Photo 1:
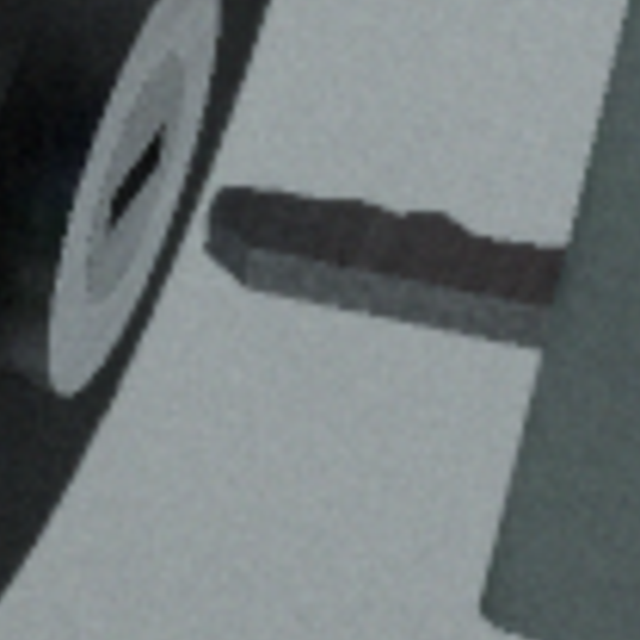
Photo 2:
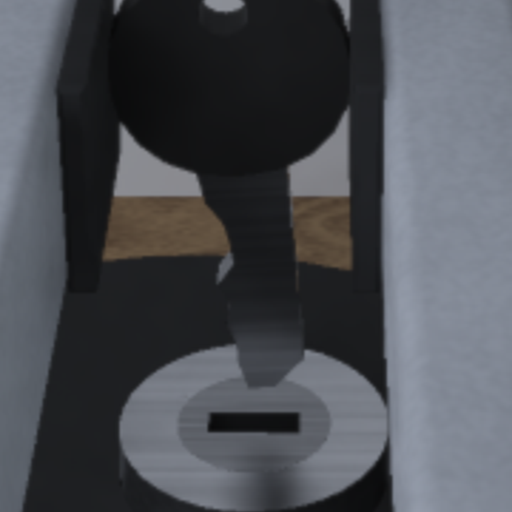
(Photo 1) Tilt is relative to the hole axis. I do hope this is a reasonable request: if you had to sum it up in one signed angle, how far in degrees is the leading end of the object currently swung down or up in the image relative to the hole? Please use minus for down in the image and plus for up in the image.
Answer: -6°

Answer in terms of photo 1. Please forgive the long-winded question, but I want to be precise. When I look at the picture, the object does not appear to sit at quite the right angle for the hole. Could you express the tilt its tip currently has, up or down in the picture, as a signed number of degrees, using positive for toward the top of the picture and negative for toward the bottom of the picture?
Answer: -6°

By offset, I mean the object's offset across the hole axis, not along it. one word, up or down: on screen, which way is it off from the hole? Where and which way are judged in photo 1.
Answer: down

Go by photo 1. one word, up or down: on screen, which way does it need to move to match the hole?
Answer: up
